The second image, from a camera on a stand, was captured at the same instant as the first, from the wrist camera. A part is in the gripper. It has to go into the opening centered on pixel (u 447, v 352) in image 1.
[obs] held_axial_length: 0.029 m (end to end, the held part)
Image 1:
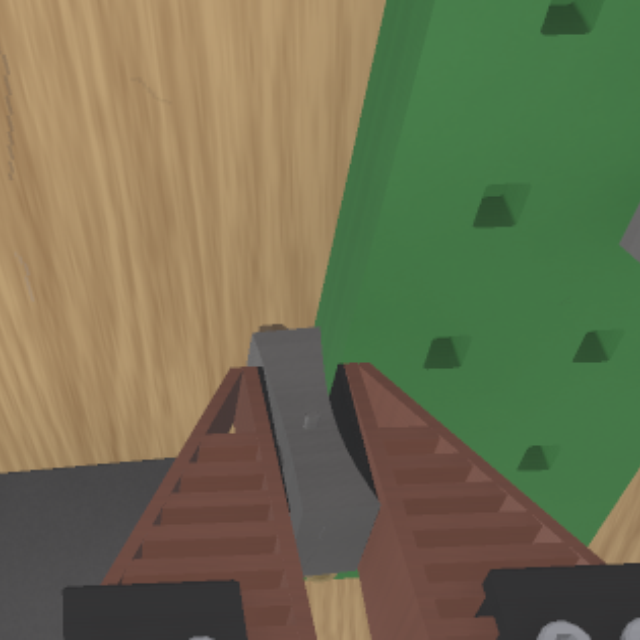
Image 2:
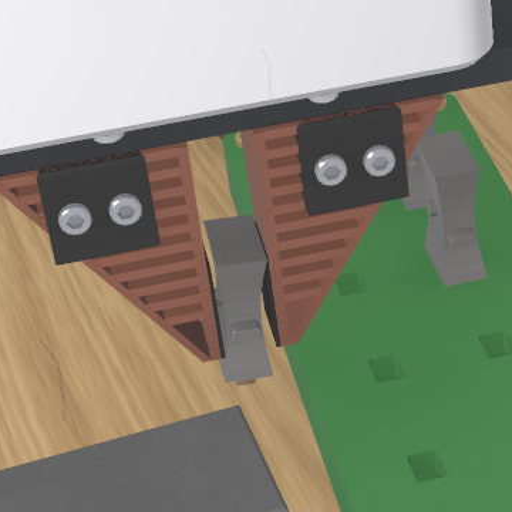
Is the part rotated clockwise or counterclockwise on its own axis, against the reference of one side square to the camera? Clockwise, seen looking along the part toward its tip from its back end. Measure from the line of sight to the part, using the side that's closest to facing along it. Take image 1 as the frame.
Clockwise
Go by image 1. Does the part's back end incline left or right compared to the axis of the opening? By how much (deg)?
4 deg right
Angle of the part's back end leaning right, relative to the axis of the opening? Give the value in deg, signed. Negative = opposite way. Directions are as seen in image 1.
+4
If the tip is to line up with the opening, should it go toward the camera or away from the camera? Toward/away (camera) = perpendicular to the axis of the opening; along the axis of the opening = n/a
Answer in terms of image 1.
Away
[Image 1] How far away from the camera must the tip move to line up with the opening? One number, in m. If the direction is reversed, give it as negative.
+0.013
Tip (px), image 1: (269, 335)
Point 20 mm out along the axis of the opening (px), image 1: (493, 487)
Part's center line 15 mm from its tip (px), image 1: (298, 435)
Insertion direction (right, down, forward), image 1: [-0.04, -0.69, 0.72]
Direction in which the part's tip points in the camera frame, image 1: [-0.12, -0.68, 0.72]
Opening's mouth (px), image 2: (386, 368)
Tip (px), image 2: (243, 377)
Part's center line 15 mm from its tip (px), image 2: (239, 307)
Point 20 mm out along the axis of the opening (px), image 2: (376, 275)
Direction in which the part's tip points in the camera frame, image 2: [0.00, 0.84, 0.55]
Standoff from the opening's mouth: 0.000 m
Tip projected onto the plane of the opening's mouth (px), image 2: (243, 379)
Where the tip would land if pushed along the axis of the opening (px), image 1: (268, 333)
